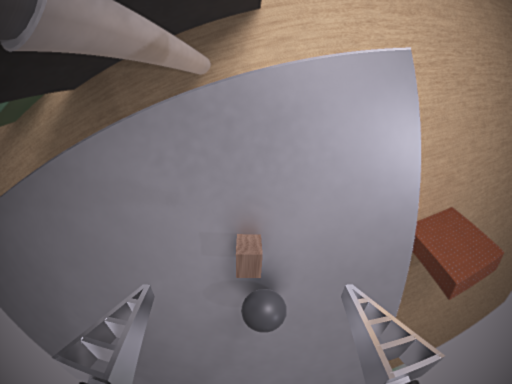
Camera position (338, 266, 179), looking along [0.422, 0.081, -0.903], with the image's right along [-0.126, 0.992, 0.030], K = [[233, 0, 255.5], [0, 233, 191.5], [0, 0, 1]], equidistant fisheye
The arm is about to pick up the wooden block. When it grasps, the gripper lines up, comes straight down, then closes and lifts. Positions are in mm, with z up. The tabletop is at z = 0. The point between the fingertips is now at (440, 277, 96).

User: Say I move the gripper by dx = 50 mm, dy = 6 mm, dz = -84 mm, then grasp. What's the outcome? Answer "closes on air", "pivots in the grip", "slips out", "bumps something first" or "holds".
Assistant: holds

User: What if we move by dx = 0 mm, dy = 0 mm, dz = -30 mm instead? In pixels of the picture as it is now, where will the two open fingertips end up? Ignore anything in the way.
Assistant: (165, 257) and (329, 258)

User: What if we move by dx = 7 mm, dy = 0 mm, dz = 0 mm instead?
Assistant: (154, 298) and (338, 298)

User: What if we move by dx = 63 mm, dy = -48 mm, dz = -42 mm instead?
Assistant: (128, 291) and (248, 300)

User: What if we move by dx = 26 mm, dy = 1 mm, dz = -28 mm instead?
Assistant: (170, 285) and (320, 285)
